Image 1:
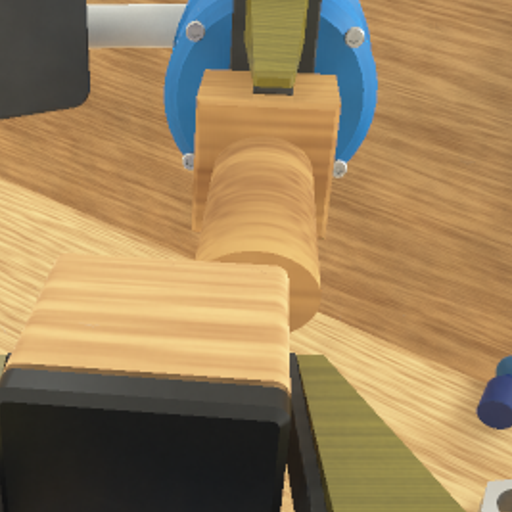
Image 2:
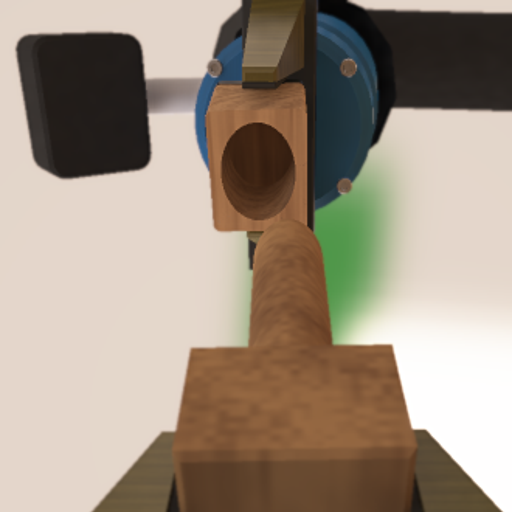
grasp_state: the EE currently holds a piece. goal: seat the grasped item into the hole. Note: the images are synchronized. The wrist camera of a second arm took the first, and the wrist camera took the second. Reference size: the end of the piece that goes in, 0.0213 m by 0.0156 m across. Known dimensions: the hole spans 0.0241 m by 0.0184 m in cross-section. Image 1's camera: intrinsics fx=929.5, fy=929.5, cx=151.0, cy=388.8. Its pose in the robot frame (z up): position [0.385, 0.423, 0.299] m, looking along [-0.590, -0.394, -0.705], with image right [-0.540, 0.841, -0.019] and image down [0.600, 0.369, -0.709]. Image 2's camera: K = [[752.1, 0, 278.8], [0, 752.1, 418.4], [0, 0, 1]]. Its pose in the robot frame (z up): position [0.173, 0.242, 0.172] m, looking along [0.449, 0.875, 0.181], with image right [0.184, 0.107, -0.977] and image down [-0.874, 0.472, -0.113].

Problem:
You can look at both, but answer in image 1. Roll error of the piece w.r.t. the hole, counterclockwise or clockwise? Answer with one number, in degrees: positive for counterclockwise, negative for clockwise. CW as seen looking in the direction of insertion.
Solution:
0
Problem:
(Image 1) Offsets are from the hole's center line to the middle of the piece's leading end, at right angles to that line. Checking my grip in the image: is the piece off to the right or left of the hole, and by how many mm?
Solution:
Right, 11.6 mm
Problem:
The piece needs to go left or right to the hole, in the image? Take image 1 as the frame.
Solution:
Left
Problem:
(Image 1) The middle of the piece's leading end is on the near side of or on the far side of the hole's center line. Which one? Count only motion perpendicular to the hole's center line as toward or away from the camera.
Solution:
Far side
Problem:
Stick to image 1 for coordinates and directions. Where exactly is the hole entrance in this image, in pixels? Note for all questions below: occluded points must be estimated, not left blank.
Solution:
(168, 342)
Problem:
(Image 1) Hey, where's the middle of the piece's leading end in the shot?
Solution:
(254, 295)
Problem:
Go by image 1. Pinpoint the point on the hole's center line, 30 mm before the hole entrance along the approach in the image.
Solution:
(187, 248)
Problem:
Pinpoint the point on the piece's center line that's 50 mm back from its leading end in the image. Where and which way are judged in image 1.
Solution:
(261, 187)
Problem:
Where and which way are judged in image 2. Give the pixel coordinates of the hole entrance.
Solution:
(258, 173)
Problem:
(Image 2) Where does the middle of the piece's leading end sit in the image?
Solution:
(288, 264)
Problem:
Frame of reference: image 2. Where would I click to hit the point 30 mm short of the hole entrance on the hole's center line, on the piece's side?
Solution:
(254, 218)
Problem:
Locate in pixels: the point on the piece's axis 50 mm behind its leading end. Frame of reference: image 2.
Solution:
(291, 391)
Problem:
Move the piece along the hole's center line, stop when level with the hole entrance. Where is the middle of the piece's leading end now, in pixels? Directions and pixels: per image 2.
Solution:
(288, 217)
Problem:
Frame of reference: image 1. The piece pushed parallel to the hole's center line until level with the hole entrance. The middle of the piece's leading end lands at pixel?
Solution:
(249, 393)
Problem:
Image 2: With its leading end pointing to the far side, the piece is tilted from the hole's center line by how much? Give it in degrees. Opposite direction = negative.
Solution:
0
